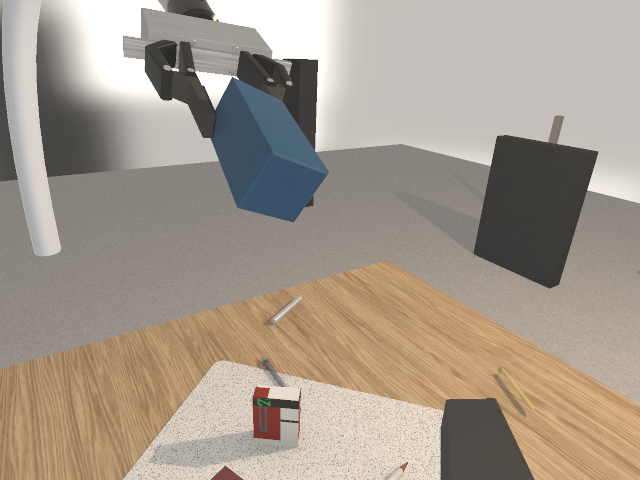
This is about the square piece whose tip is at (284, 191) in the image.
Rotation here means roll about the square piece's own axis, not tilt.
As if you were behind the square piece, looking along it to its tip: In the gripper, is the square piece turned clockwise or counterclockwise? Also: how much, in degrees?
Counterclockwise, 18 degrees
